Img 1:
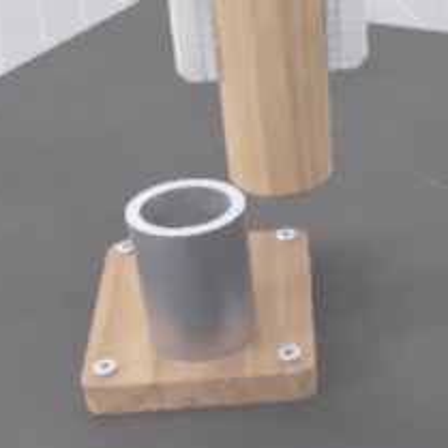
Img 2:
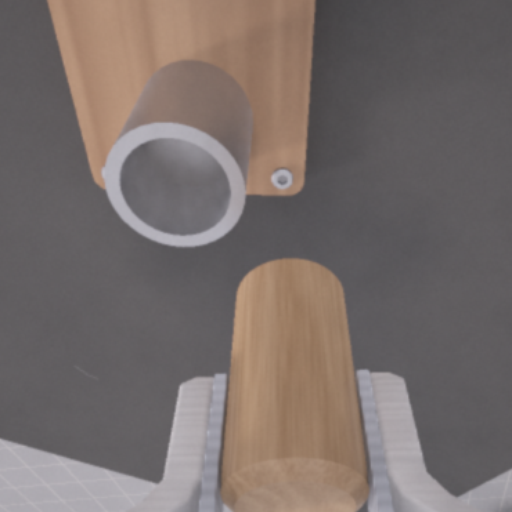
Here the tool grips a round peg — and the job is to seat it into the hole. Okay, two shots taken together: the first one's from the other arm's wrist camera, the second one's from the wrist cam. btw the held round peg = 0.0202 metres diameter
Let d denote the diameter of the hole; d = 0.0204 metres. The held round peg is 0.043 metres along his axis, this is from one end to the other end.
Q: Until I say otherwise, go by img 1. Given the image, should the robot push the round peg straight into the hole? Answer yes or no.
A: No. Move the round peg 20.4 mm left and 16.7 mm away from the camera. Then slide it straight in.
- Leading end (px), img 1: [281, 181]
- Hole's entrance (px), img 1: [185, 206]
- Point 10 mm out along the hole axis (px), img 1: [178, 161]
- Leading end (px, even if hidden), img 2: [290, 293]
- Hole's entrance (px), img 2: [175, 190]
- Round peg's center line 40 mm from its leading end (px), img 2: [294, 491]
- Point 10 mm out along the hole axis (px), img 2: [166, 220]
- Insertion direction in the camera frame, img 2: [0.00, -0.70, 0.72]
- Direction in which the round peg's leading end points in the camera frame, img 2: [-0.01, -0.71, 0.70]
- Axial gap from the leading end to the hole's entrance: 11.0 mm
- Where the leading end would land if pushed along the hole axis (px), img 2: [289, 257]
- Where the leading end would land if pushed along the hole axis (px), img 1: [286, 231]
